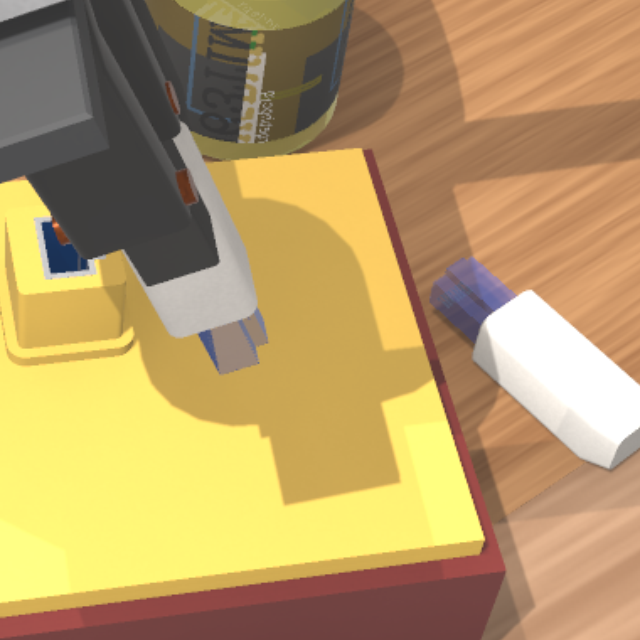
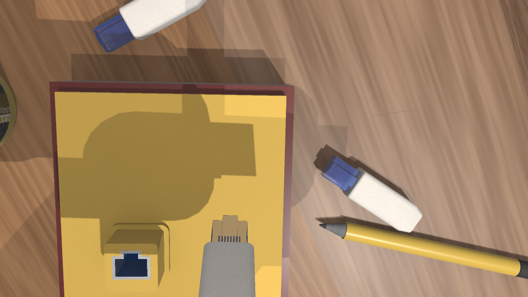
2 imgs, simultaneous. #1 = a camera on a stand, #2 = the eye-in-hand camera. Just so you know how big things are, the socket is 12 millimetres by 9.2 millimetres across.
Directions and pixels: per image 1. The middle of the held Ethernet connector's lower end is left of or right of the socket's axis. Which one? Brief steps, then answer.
Leading end at [233, 341], socket at [65, 245]
Gap along the axis ≈ 17.5 mm
Pushed straight in, it lands at [225, 402]
Its miss has a component of 172.2 px right
Scale that way ≈ 5.78 px/mm
Offset = 172.2 / 5.78 = 29.8 mm
So: right

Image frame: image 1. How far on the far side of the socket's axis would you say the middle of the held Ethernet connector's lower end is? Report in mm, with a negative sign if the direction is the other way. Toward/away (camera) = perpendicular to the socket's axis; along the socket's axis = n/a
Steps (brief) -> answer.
Image 1: leading end at [233, 341], socket at [65, 245]
Image 2: leading end at [229, 227], socket at [131, 267]
Let g be the gap along the axis, d the offset away from image 1's camera, and s the offset to the right in image 1
s ≈ 29.8 mm
In image 1 it looks -14.5 mm out along the axis: 0.63 g + 0.77 d - 0.05 s = -14.5
In image 2 it looks 22.7 mm across the axis (right is positive): -0.97 d - 0.25 s = 22.7
Solving: g = 17.3 mm, d = -31.1 mm
So: -31.1

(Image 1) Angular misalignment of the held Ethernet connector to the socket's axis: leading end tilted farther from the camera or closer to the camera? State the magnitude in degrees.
farther, 5 degrees

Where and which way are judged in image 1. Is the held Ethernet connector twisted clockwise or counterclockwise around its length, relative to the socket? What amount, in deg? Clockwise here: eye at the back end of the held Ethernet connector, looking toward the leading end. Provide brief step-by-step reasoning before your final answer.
Across its leading end, its midline runs from [208, 349] to [259, 333]
Matched to the socket, that would run from [208, 349] to [259, 332]
So it's rolled about 2° clockwise
So: clockwise, 2 degrees

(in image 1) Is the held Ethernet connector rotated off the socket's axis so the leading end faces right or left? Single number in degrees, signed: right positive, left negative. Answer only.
20

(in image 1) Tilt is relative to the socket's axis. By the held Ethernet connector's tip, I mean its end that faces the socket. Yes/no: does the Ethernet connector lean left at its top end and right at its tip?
yes
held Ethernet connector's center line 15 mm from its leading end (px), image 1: [207, 290]
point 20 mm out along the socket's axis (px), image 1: [67, 171]
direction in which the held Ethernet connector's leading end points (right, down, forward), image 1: [0.29, 0.54, 0.79]
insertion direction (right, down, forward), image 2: [-0.05, -0.15, 0.99]
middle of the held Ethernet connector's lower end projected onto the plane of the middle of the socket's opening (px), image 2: [230, 212]

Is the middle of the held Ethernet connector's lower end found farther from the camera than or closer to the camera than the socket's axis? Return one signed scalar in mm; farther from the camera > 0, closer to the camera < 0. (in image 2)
-32.1

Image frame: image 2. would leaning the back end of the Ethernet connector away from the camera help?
no

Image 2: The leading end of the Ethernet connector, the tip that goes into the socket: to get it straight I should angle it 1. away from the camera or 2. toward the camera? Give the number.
1
